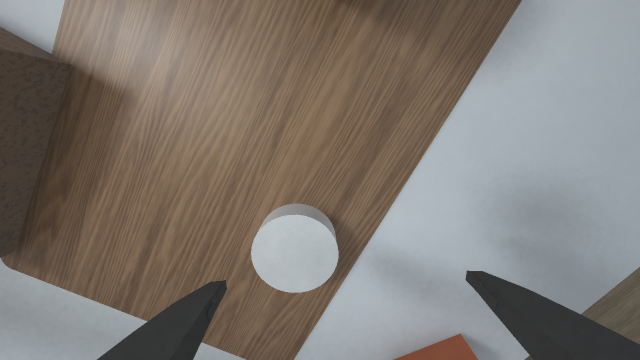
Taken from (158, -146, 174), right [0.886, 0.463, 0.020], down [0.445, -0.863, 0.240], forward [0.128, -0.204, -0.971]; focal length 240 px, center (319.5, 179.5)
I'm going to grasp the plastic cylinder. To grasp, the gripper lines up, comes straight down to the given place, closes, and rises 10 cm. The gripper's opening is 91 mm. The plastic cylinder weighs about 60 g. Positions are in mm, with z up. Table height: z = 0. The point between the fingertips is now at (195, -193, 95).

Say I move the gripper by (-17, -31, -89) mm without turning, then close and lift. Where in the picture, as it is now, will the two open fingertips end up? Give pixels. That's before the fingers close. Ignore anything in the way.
(232, 229) and (352, 224)

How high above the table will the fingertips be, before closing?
6 mm

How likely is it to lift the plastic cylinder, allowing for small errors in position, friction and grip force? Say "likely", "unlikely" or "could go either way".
likely
